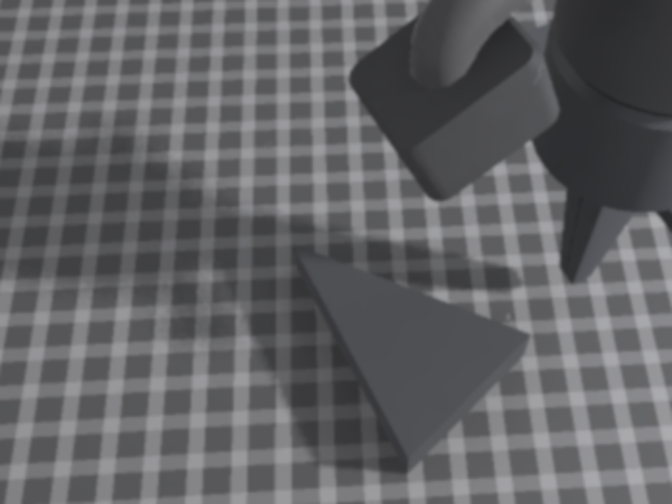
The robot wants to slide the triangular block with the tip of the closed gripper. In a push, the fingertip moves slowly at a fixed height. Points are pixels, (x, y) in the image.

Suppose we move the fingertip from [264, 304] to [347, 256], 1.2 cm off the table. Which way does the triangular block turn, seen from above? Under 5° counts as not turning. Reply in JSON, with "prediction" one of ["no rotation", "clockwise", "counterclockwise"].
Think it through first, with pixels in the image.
In the image, it goes mostly right.
The center of mass is at [407, 351].
The push's line passes above the center of mass.
Pushing right, above the center of mass, turns it clockwise.
Answer: {"prediction": "clockwise"}
